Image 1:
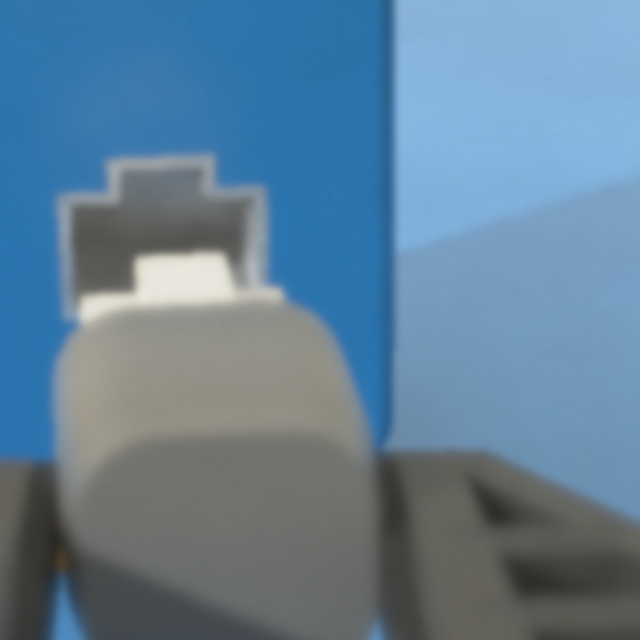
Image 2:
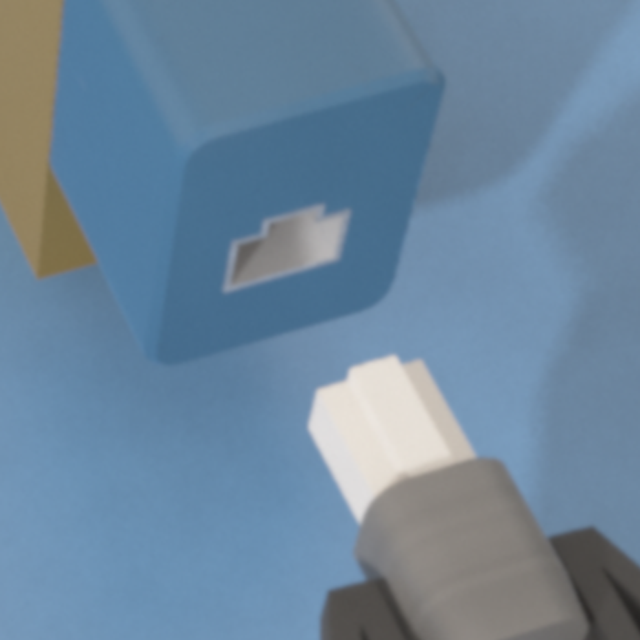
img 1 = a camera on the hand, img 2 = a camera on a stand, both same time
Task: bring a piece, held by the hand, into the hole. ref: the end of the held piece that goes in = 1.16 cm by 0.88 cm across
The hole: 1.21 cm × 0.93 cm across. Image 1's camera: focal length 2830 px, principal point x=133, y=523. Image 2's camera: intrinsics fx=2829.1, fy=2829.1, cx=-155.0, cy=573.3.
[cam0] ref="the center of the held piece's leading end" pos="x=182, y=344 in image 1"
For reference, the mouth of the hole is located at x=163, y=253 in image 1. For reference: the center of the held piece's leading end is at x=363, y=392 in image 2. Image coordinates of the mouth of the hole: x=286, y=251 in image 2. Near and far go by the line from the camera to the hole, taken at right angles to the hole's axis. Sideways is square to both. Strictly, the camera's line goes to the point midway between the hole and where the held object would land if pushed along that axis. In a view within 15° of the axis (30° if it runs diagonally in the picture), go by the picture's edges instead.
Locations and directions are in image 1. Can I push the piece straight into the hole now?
Yes. It's lined up and straight, so push it straight in.
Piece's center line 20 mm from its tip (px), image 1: x=206, y=460
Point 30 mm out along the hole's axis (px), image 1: x=192, y=401
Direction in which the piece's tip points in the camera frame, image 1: [-0.05, -0.36, 0.93]
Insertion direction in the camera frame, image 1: [-0.04, -0.36, 0.93]
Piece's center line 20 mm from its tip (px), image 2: x=448, y=546
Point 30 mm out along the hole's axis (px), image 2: x=406, y=471
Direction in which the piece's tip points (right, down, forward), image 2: [-0.33, -0.80, 0.50]
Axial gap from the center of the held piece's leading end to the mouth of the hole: 19.5 mm
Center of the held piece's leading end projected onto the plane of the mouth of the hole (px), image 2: x=286, y=251
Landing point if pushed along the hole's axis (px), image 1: x=164, y=254
